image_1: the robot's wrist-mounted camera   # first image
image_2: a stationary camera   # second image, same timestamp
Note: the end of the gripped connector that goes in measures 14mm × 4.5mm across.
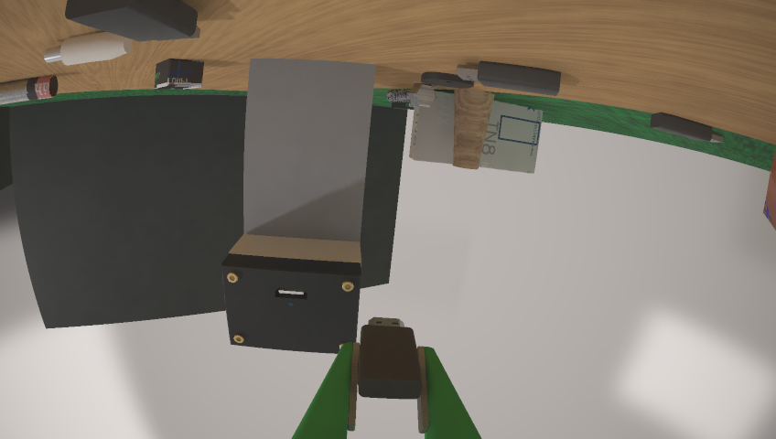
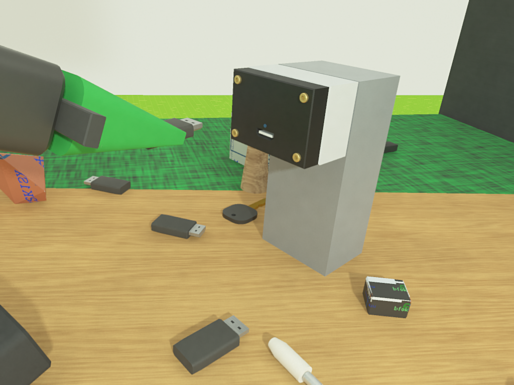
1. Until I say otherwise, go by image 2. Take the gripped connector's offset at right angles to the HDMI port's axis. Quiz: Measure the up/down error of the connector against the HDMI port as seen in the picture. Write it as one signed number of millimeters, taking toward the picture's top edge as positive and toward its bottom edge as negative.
+14.8 mm
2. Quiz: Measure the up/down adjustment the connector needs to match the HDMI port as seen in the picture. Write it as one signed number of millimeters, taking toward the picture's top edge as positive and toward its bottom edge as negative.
-14.8 mm
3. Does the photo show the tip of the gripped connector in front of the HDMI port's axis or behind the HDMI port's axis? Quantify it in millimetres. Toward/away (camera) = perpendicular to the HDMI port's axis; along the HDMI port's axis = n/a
37.5 mm behind
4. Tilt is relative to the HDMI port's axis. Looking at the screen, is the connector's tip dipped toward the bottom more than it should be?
No
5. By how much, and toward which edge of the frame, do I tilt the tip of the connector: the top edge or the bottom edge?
4° toward the bottom edge
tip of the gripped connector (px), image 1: [386, 322]
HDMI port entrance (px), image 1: [290, 293]
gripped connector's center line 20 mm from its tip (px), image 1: [387, 350]
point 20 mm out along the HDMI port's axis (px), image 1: [283, 317]
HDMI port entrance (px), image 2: [264, 134]
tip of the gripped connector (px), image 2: [195, 123]
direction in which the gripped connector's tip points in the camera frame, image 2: [0.66, -0.33, 0.67]
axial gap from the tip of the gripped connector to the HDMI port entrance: 20.6 mm
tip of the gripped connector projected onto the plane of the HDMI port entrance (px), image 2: [220, 119]
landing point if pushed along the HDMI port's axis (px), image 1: [381, 297]
